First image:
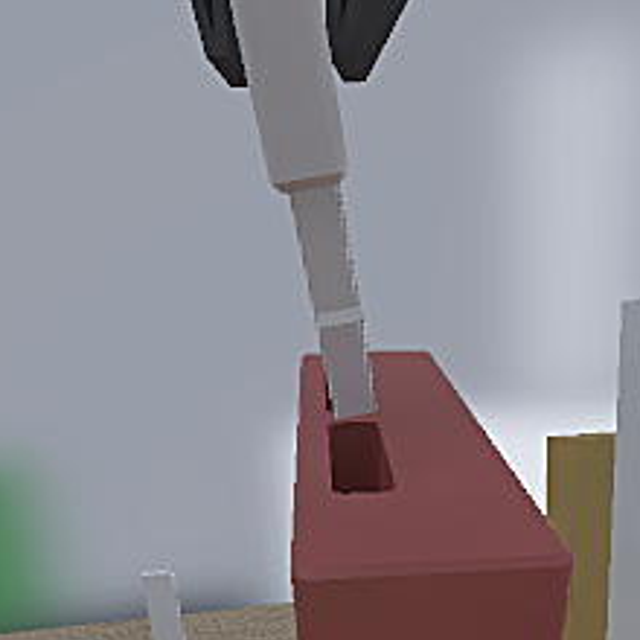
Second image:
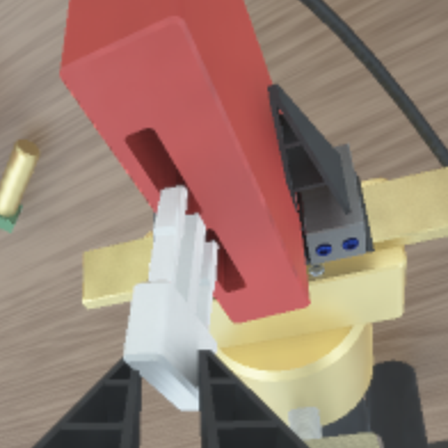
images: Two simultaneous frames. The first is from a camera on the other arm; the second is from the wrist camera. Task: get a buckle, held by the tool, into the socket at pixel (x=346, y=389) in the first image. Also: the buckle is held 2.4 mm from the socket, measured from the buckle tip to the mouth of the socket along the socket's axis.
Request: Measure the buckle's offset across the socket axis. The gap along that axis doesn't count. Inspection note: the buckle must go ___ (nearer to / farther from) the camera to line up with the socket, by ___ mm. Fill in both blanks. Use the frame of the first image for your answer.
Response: Farther from, 11 mm
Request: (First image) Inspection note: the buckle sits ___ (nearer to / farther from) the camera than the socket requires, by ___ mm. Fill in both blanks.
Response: Nearer to, 11 mm
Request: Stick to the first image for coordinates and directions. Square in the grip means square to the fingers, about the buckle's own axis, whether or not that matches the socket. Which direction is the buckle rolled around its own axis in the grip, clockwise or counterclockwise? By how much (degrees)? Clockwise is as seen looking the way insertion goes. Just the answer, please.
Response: Counterclockwise, 22.5 deg
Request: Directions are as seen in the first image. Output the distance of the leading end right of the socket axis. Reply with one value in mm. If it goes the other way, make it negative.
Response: 1
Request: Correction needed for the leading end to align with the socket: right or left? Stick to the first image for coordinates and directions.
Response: Left
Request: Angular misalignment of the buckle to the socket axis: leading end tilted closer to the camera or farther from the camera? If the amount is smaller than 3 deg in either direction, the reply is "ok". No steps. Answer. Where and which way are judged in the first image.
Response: ok
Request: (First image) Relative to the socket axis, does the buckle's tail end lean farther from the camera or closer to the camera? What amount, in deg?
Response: Closer, 2.4 deg
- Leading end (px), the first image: (354, 390)
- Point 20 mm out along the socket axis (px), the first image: (338, 232)
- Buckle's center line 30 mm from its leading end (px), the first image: (302, 111)
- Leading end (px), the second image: (191, 220)
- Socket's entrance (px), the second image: (166, 178)
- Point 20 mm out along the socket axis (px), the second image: (166, 255)
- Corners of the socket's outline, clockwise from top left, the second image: (122, 137), (152, 125), (204, 213), (178, 221)
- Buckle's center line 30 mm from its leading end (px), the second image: (175, 343)
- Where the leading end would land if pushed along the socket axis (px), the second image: (191, 212)
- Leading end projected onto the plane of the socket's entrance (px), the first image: (355, 408)
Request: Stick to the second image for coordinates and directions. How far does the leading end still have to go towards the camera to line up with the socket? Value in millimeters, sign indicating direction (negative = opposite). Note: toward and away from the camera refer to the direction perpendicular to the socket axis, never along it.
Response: 10
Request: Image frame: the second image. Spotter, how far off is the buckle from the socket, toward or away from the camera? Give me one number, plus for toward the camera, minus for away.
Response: -10 mm
